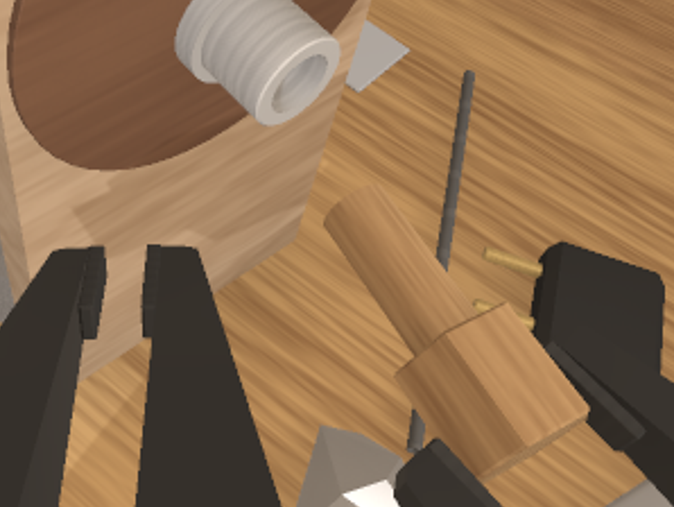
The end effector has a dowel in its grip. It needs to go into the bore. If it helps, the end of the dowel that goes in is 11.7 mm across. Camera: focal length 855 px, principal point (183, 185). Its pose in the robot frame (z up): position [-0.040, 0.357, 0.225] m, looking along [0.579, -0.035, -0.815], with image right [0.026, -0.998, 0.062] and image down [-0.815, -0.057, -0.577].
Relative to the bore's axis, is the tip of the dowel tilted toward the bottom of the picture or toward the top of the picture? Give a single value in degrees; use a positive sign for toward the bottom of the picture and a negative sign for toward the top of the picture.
-9
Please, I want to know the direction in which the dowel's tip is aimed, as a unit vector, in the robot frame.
[0.88, 0.48, 0.01]
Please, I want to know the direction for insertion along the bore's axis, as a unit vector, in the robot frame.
[0.78, 0.63, 0.00]
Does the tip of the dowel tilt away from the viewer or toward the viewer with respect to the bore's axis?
away
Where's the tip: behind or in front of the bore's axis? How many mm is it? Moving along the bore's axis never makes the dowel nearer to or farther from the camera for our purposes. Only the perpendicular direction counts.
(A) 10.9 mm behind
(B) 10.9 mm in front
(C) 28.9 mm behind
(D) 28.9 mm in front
A
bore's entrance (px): (299, 84)
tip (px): (353, 207)
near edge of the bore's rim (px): (289, 72)
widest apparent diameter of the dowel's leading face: 70 px
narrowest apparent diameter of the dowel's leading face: 25 px
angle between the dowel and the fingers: 10 degrees
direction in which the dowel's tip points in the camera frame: [-0.46, -0.75, 0.48]
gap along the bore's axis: 17.8 mm
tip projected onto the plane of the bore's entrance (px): (283, 138)
